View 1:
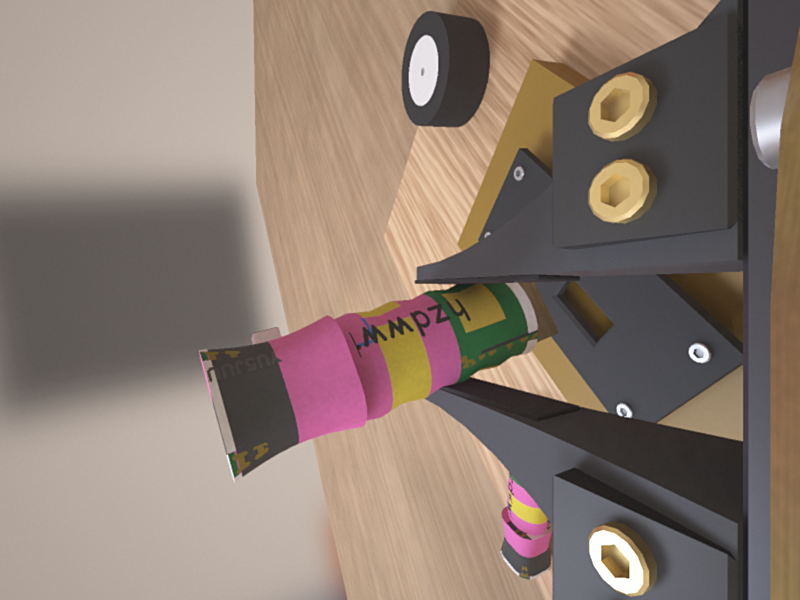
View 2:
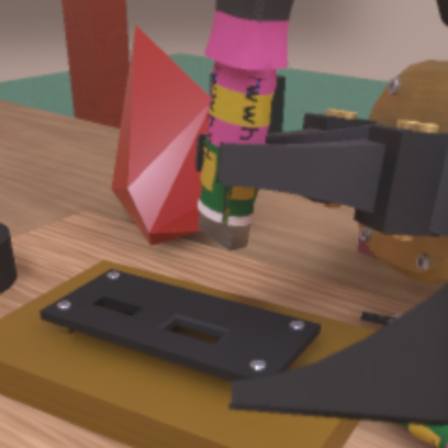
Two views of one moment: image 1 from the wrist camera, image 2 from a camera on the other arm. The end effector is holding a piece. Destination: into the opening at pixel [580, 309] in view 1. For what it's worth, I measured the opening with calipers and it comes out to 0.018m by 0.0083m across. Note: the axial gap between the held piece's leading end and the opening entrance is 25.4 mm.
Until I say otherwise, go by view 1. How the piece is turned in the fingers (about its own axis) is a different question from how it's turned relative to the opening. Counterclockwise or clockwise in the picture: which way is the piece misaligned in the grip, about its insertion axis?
counterclockwise

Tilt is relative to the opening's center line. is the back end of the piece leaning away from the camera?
no

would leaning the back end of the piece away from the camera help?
yes

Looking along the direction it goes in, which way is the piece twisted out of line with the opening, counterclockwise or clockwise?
It's twisted 24° clockwise out of line.

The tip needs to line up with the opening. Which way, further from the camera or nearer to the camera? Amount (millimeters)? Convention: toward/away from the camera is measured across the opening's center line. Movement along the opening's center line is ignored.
11 mm further

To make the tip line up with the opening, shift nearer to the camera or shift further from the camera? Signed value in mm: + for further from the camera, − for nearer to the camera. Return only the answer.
11

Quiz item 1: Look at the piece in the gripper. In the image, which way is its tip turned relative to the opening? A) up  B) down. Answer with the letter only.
A

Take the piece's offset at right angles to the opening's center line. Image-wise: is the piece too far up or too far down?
Too far up
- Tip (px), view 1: [534, 303]
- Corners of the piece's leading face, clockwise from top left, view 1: [512, 278], [528, 269], [558, 331], [540, 338]
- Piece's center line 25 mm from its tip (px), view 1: [447, 334]
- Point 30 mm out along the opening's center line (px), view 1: [492, 327]
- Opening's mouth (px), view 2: [194, 328]
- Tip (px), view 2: [222, 238]
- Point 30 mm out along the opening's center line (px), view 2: [192, 233]
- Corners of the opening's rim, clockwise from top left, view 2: [161, 326], [176, 315], [227, 330], [213, 342]
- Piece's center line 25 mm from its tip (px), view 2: [233, 152]
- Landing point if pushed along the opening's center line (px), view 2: [221, 315]
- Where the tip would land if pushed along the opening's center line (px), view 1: [611, 289]

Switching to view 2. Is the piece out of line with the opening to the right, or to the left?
right

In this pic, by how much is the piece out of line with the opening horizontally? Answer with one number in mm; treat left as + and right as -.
-8 mm
